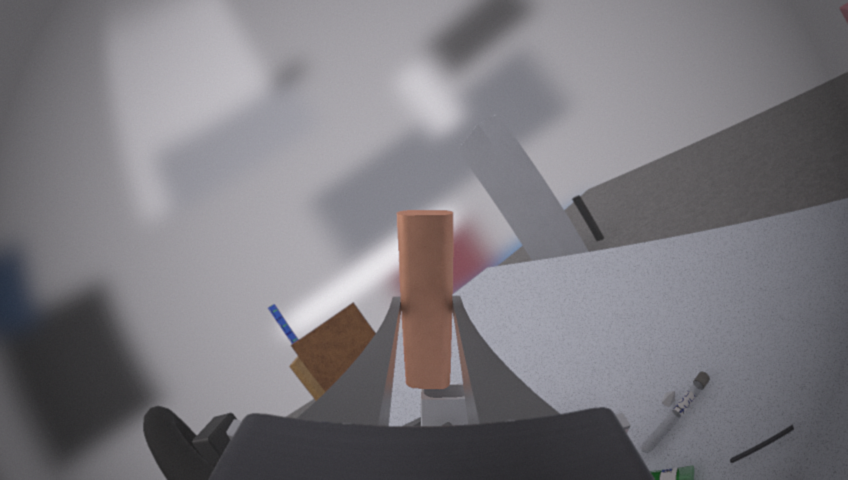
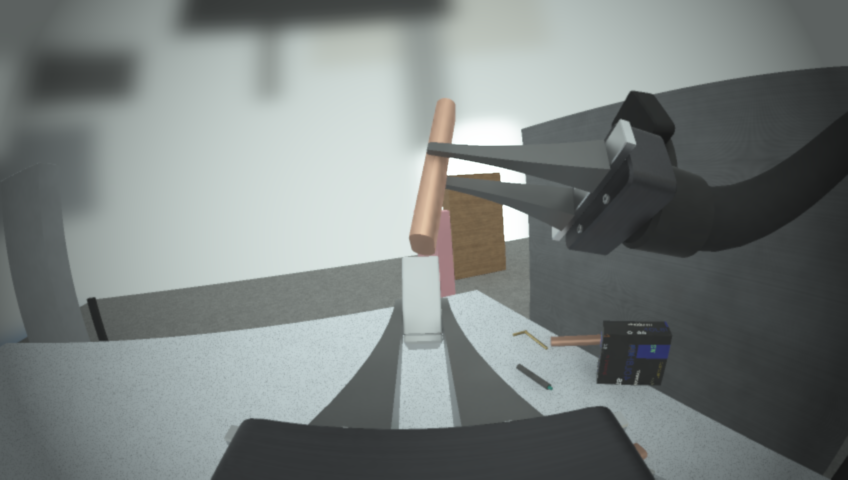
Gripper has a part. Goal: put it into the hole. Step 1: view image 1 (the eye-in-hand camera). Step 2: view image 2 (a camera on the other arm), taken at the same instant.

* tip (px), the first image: (427,381)
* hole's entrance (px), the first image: (446,391)
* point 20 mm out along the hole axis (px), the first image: (447,359)
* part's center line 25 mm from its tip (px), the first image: (427,344)
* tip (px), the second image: (422,245)
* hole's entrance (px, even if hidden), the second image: (420,267)
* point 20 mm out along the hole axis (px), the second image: (419,231)
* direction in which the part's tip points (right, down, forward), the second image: [-0.16, 0.90, -0.41]
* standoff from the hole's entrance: 7 mm
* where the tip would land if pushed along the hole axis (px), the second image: (422,259)
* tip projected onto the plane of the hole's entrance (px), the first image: (428,392)
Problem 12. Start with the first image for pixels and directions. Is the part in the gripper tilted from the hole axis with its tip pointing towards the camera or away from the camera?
away
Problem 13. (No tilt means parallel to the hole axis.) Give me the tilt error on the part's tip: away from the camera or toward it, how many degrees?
Away from the camera, 11°
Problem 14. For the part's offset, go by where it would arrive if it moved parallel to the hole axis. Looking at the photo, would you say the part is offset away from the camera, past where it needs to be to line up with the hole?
No
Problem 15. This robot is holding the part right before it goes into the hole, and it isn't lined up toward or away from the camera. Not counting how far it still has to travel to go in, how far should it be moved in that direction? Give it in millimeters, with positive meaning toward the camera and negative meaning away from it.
-2 mm
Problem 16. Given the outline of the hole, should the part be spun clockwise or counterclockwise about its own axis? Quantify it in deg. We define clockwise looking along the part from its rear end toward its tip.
4 degrees counterclockwise
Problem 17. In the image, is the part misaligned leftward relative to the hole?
Yes
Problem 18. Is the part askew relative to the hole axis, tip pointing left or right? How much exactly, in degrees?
0 degrees
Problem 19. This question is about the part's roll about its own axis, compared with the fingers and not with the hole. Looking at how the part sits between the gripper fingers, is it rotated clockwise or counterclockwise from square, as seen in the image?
Clockwise
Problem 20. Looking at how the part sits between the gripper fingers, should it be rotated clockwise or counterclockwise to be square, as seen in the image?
Counterclockwise
